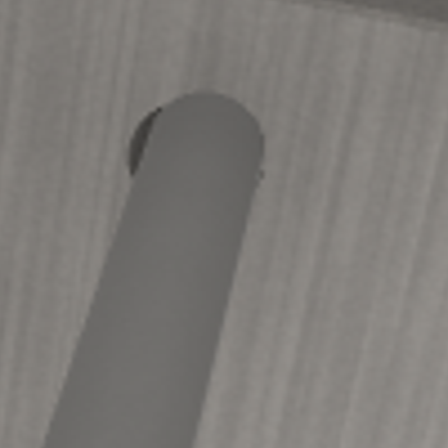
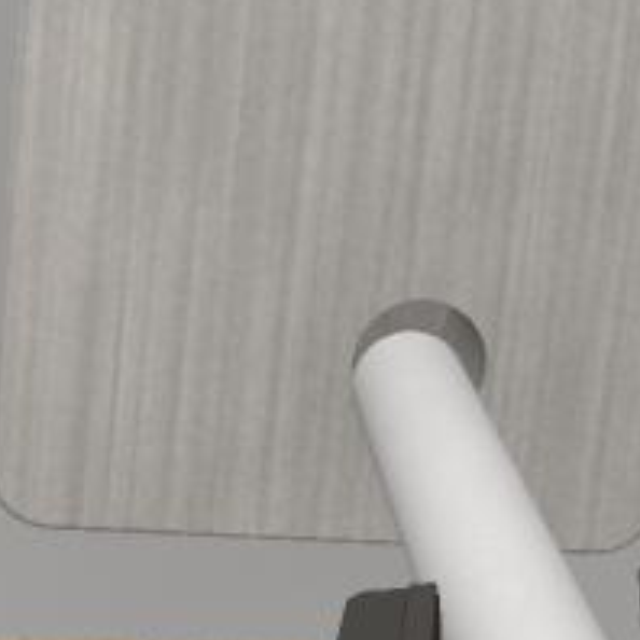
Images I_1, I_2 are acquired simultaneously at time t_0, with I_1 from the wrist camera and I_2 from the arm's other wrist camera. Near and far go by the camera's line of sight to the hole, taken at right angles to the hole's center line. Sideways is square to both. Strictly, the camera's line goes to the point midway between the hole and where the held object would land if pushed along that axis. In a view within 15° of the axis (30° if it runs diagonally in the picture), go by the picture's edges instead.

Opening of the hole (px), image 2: (420, 364)
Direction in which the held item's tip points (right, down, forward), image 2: [-0.23, -0.24, 0.94]
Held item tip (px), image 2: (408, 386)
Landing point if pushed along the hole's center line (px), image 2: (408, 386)
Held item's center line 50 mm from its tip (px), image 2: (501, 601)
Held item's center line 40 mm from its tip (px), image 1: (132, 402)
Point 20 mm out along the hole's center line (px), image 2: (452, 434)
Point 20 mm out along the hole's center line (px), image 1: (160, 279)
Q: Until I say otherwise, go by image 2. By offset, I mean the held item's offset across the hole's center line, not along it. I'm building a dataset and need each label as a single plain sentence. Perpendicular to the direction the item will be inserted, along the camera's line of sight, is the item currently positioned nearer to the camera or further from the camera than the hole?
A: It is positioned further from the camera.
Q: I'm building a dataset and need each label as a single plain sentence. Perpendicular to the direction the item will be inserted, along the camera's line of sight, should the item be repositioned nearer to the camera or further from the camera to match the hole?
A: It should be repositioned nearer to the camera.
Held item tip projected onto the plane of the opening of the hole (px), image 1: (207, 143)
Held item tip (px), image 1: (207, 144)
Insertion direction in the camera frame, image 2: [-0.23, -0.24, 0.94]
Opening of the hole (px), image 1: (195, 162)
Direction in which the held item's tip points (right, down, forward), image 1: [0.14, -0.49, 0.86]
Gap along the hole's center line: 0.2 mm
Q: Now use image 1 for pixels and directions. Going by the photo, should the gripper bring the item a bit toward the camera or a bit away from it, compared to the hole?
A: A bit away from the camera, 2.1 mm.
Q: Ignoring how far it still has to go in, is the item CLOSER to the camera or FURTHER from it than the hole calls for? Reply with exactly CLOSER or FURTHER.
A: CLOSER
